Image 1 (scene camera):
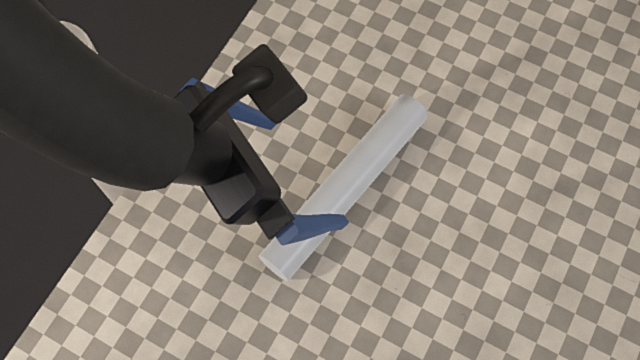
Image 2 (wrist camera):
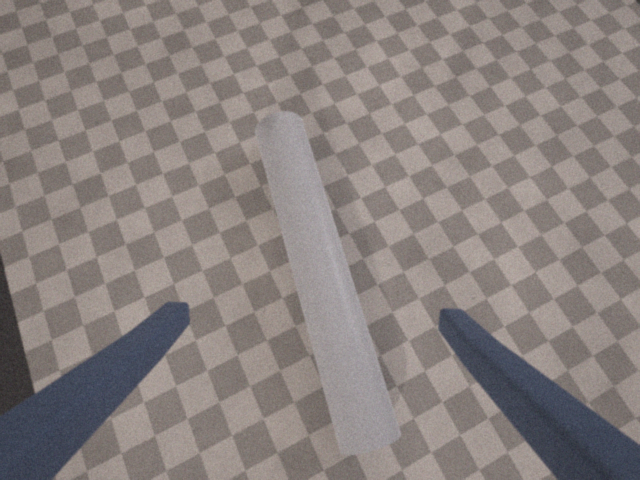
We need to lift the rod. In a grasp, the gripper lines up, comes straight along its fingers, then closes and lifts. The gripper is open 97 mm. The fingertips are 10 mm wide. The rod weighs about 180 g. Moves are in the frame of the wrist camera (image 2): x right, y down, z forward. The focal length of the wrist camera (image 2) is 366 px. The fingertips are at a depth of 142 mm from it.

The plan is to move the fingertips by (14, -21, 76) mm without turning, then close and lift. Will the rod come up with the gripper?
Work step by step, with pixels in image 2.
Open fingertips: (259, 253) and (421, 257)
Their height above the table: 35 mm
Way in: clear.
The fingers overlap it by 4 mm from their tips.
They meet a corner or a slope.
That's too steep for friction to hold.
Answer: No.
